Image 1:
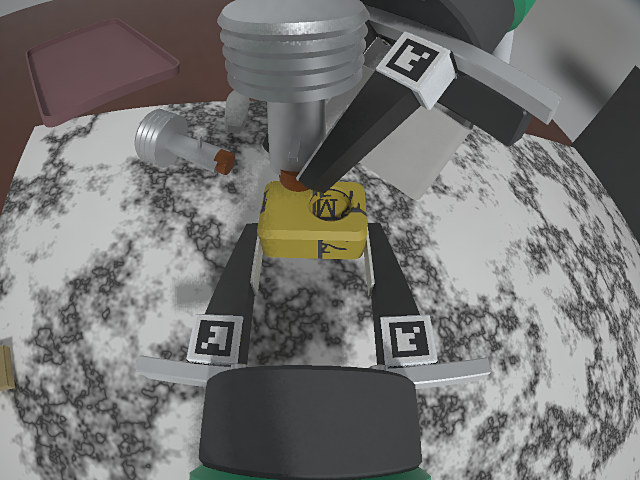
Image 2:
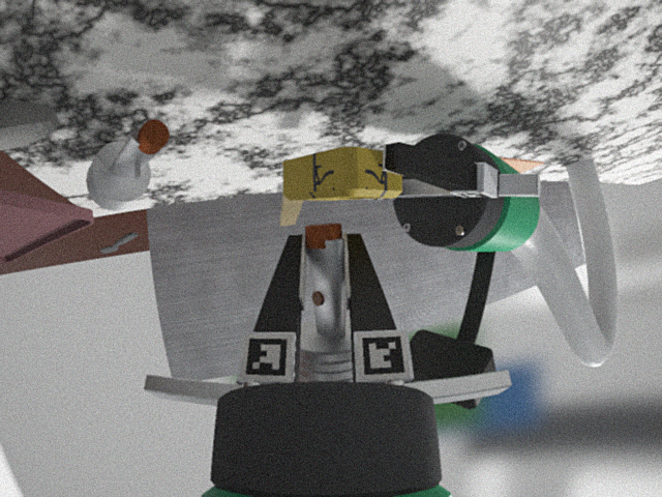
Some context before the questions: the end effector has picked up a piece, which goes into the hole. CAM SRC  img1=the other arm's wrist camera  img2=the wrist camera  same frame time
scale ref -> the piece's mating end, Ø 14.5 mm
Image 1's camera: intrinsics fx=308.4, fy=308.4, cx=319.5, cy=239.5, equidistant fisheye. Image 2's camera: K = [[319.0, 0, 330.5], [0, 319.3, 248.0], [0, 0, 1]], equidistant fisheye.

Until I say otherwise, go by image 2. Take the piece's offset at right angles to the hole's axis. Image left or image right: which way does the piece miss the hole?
Image left
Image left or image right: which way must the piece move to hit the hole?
Image right
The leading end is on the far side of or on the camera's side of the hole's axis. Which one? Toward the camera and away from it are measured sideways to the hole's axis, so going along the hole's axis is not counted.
far side
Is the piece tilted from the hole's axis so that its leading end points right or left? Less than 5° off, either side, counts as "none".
none
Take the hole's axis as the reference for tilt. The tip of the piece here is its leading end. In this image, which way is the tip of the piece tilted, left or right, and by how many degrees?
Left, 3 degrees
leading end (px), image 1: [298, 177]
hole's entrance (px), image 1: [330, 202]
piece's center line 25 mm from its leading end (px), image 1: [296, 124]
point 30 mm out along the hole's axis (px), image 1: [332, 142]
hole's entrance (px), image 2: [350, 198]
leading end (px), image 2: [323, 224]
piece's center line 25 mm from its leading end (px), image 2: [327, 286]
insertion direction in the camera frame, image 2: [-0.02, -0.99, -0.13]
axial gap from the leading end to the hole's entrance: 10 mm
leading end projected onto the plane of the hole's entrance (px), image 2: [322, 199]
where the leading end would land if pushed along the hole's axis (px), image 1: [300, 195]
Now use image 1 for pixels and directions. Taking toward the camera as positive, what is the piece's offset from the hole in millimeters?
-4 mm
